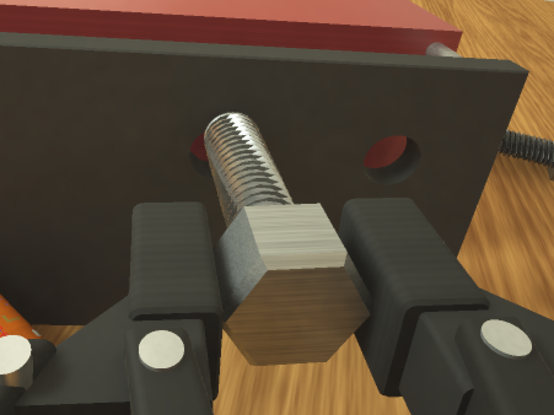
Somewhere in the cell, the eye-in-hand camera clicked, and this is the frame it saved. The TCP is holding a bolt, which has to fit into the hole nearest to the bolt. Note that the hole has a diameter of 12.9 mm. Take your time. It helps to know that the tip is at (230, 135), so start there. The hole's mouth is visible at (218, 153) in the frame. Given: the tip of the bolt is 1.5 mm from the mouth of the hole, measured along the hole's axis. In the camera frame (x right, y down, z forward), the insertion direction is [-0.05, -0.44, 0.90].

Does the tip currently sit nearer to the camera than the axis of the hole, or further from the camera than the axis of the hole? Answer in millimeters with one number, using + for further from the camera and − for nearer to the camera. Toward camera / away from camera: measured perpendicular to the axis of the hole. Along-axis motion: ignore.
-5

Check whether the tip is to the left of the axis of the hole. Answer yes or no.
No

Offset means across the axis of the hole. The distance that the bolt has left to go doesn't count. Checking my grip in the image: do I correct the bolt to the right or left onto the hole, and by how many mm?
Left, 3 mm

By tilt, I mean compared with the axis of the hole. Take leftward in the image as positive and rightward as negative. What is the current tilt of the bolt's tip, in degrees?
2°
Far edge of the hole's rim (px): (225, 177)
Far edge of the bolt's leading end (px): (236, 158)
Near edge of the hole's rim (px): (212, 129)
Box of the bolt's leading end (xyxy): [204, 111, 257, 159]
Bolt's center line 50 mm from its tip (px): (297, 316)
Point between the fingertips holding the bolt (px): (270, 243)
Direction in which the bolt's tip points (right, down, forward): [-0.08, -0.42, 0.90]
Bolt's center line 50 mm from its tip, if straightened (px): (285, 322)
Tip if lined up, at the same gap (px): (219, 157)
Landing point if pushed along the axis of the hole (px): (229, 132)
